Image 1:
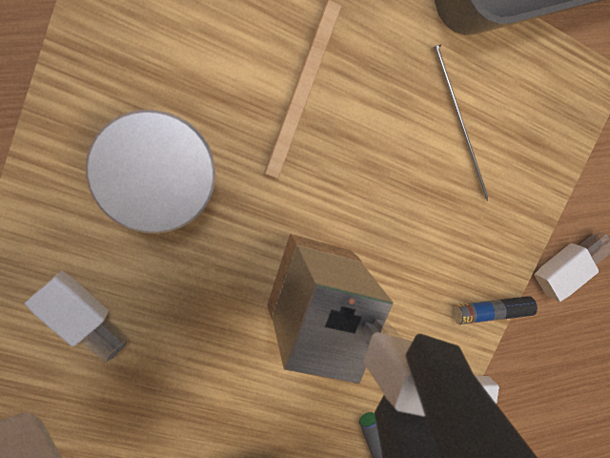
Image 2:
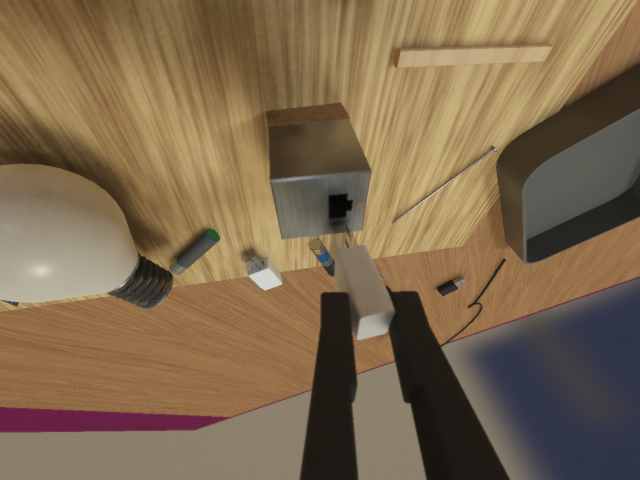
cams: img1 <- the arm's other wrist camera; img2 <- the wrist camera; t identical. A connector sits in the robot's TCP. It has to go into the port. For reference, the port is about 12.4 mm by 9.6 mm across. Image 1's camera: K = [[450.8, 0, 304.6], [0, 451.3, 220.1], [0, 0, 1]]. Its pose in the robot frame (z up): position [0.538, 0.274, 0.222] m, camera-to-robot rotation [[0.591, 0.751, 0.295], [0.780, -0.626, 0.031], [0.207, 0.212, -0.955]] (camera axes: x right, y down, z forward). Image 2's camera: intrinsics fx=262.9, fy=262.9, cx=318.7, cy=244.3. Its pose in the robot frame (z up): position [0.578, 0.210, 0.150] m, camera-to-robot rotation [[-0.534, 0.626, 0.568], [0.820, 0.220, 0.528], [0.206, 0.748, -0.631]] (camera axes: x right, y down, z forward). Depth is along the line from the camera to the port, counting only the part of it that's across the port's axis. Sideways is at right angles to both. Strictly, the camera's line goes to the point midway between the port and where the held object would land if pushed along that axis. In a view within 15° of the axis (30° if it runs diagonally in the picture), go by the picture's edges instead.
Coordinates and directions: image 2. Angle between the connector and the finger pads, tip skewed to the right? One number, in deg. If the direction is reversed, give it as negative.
-13

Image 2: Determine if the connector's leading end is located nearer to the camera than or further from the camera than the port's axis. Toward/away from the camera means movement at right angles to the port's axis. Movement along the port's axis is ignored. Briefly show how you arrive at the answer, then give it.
Image 2: tip at (338, 234), port at (337, 206)
Image 1: tip at (376, 333), port at (343, 321)
Let g be the gap along the axis, d the offset away from image 2's camera, and s the offset to the right in image 2
s ≈ -2.6 mm
In image 2 it looks 11.4 mm out along the axis: 0.68 g + 0.73 d + 0.01 s = 11.4
In image 1 it looks 8.9 mm across the axis (right is positive): 0.83 d + 0.55 s = 8.9
Solving: g = 3.4 mm, d = 12.4 mm
Answer: further

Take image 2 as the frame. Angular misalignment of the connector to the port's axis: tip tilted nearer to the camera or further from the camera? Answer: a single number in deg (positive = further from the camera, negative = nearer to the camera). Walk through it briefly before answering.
Tip at (338, 234)
30 mm back along its center line: (362, 294)
If it were straight, that would be at (352, 297)
The difference has a component of 0.7 px nearer to the camera
At about 1.35 px/mm, that's 0.7 / 1.35 = 0.5 mm
Its back end leans asin(0.5 / 30) = 1° that way, so its tip points further from the camera
Answer: 1

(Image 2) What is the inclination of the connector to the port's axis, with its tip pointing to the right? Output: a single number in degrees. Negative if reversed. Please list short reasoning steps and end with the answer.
Tip at (338, 234)
30 mm back along its center line: (362, 294)
If it were straight, that would be at (352, 297)
The difference has a component of 9.8 px to the right
At about 2.89 px/mm, that's 9.8 / 2.89 = 3.4 mm
Its back end leans asin(3.4 / 30) = 7° that way, so its tip points to the left
Answer: -7
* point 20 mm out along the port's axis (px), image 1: (359, 352)
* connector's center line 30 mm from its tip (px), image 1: (410, 375)
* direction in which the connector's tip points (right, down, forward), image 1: [-0.18, -0.18, 0.97]
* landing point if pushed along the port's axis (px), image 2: (336, 228)
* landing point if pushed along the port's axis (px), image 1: (373, 329)

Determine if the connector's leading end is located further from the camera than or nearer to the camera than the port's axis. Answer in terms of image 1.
further

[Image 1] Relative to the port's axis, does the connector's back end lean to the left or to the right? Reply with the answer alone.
right

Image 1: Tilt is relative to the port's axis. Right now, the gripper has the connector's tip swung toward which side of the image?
Left
